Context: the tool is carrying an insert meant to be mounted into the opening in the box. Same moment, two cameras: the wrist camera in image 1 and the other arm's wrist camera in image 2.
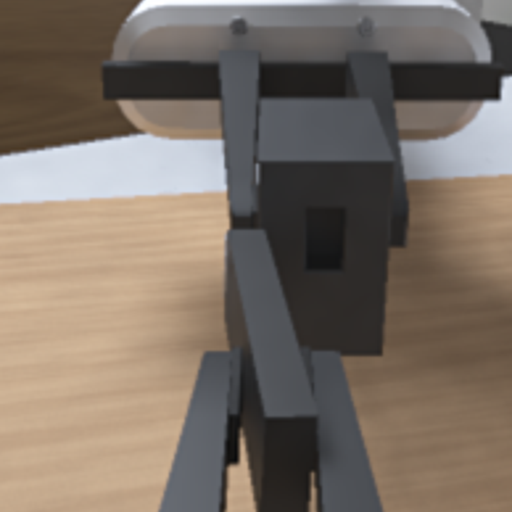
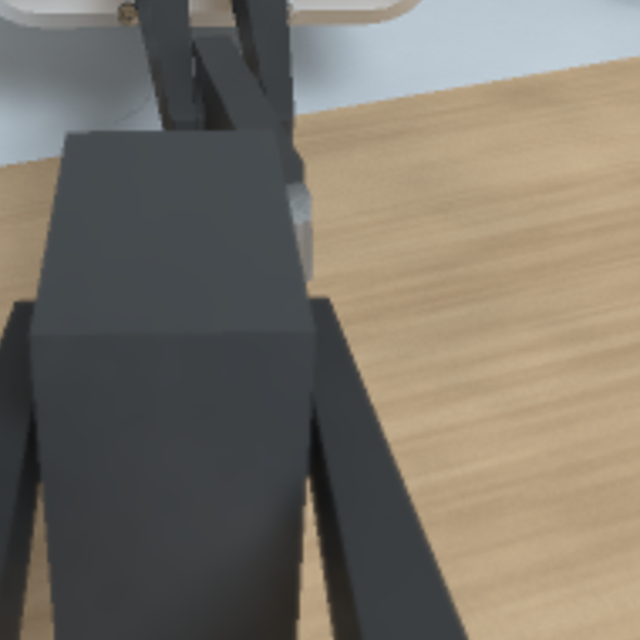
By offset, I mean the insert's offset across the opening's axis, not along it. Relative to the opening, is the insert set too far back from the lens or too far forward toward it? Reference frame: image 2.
Too far back from the lens, 3.6 mm.
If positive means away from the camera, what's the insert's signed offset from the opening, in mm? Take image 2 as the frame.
+3.6 mm
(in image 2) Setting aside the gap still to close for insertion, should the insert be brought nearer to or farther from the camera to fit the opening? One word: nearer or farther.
nearer
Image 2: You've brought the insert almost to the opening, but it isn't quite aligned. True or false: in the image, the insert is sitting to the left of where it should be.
False
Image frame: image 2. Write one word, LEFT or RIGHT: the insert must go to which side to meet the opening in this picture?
LEFT
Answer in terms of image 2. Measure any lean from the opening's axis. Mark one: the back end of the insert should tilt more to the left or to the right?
right
